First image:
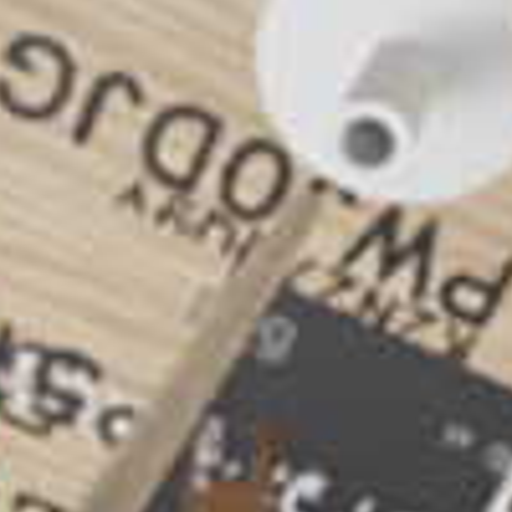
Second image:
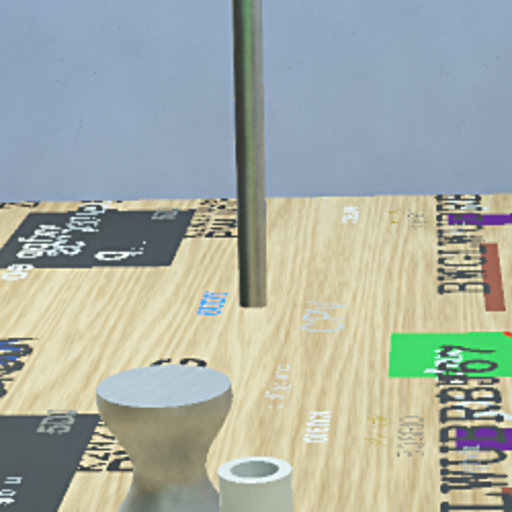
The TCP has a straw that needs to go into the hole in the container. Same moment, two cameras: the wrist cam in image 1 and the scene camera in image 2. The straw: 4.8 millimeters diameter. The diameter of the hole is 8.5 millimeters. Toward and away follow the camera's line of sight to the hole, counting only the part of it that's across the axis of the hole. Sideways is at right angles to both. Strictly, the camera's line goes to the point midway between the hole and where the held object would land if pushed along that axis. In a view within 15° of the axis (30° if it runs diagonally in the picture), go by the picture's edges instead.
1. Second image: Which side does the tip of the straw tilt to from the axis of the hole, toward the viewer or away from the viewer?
Toward
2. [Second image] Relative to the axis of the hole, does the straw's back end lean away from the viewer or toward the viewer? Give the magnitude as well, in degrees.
2 degrees away
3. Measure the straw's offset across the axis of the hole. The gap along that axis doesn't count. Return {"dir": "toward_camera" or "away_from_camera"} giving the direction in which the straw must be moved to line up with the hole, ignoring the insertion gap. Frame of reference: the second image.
{"dir": "toward_camera"}
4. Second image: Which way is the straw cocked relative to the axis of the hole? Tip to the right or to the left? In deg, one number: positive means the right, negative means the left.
-1
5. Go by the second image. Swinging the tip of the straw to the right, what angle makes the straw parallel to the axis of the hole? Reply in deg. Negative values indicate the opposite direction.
1
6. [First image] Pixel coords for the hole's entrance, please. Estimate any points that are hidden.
(367, 143)
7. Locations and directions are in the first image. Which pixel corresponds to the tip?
(305, 206)
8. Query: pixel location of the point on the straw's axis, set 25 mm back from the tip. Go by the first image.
(250, 289)
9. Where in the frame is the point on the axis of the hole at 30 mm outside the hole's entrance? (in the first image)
(324, 230)
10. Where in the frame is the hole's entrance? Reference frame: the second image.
(254, 469)
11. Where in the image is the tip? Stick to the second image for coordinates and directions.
(253, 304)
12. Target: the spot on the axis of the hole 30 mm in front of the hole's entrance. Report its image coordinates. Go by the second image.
(246, 297)
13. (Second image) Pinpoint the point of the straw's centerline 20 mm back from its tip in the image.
(250, 182)
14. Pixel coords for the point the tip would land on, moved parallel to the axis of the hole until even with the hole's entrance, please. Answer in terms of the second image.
(260, 462)
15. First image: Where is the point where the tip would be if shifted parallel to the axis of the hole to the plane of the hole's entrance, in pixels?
(347, 128)
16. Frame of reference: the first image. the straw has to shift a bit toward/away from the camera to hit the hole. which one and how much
away, 0.7 mm
